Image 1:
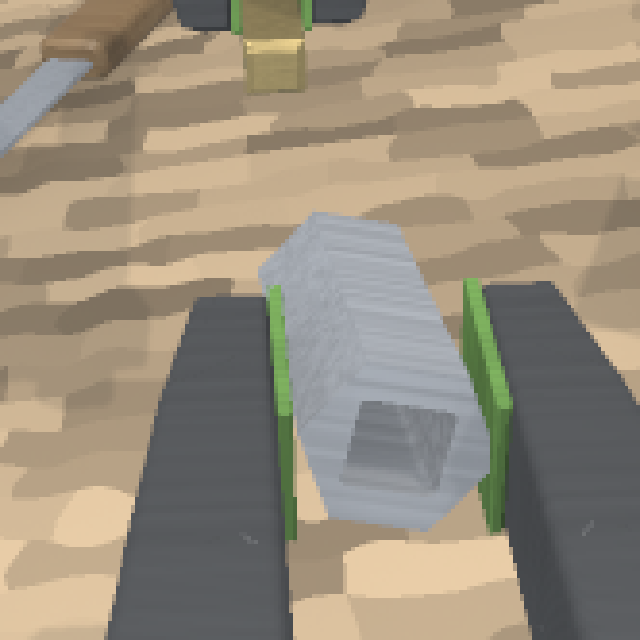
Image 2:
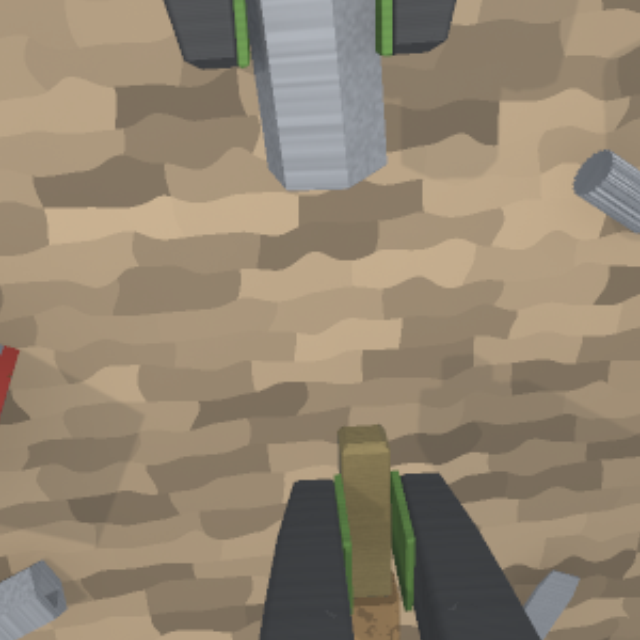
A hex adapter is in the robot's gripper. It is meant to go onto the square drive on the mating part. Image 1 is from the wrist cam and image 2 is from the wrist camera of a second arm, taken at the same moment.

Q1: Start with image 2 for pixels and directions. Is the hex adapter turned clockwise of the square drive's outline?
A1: Yes.

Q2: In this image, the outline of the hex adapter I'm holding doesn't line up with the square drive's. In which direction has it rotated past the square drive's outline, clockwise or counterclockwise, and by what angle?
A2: Clockwise, 15°.

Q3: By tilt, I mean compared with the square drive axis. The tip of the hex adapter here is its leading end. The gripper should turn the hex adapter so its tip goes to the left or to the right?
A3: So the tip goes to the left.

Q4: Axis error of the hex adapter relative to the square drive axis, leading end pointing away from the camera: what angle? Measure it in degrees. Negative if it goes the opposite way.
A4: +10
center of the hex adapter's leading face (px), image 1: (339, 282)
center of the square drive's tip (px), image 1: (275, 71)
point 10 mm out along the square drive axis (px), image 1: (279, 103)
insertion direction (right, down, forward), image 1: [0.03, -0.47, 0.88]
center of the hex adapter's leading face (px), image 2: (326, 168)
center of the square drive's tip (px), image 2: (363, 434)
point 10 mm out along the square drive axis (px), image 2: (361, 388)
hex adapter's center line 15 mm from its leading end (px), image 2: (317, 80)
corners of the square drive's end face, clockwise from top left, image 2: (341, 425), (380, 422), (385, 443), (344, 446)
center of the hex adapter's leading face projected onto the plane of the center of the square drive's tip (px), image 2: (337, 432)
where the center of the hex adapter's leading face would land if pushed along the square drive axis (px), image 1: (308, 75)
